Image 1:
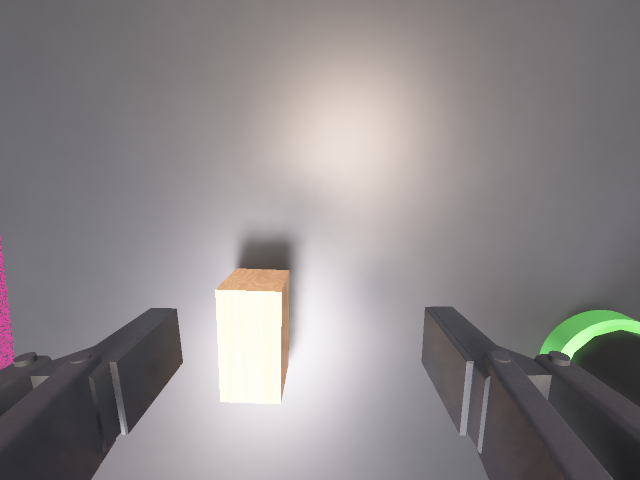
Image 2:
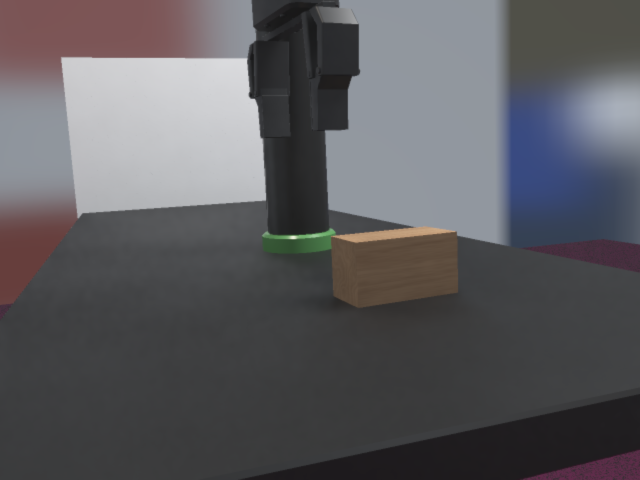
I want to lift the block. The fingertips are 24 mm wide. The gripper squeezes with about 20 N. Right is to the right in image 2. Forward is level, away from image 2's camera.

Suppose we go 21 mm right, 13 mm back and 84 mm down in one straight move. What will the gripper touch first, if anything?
Nothing
